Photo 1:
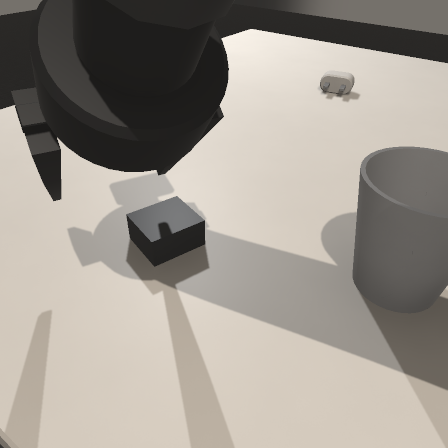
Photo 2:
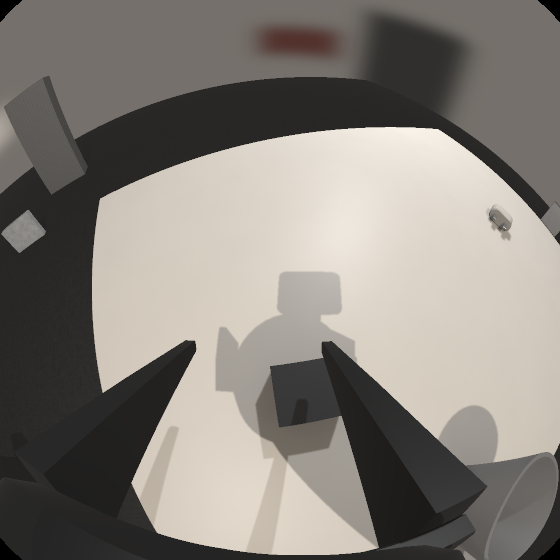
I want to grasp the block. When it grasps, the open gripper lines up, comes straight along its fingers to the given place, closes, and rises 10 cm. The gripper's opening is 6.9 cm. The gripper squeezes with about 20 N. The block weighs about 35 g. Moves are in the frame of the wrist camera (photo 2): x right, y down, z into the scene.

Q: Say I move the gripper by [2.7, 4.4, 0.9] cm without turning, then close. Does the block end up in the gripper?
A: Yes.

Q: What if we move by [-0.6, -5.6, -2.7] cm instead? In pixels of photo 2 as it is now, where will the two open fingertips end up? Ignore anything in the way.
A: [161, 235] and [319, 231]

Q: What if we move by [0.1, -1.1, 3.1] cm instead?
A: [211, 316] and [314, 316]

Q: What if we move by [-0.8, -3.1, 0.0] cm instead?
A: [180, 289] and [307, 289]

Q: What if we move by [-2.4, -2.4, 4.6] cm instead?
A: [186, 296] and [278, 296]

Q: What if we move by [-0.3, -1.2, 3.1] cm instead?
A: [207, 315] and [310, 316]

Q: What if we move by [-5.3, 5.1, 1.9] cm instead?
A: [145, 397] and [235, 408]

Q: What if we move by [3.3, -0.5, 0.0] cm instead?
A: [253, 338] and [377, 334]

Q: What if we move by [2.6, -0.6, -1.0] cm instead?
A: [238, 341] and [374, 338]
